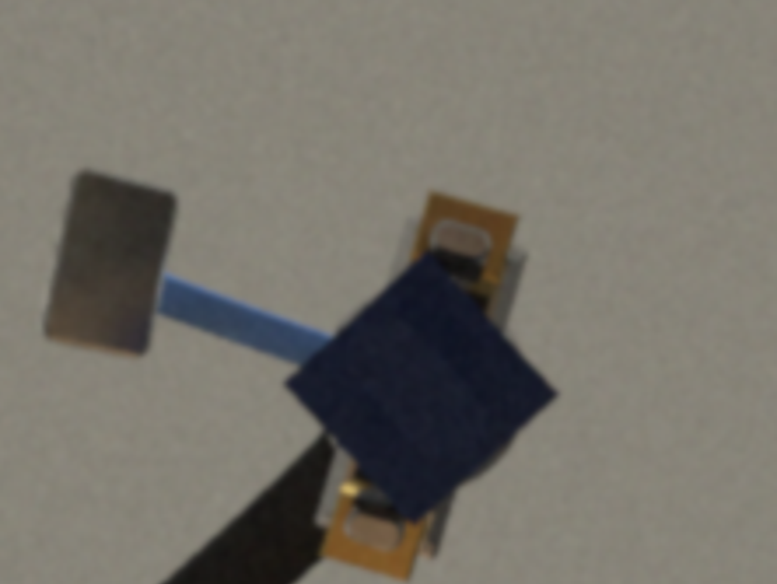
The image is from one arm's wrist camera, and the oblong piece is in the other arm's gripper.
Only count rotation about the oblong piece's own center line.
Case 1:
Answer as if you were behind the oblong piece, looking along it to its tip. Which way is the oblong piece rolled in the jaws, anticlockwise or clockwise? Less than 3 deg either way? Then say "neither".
Anticlockwise
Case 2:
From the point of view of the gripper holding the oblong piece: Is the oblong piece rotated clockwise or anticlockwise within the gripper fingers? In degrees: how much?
Anticlockwise, 31 deg
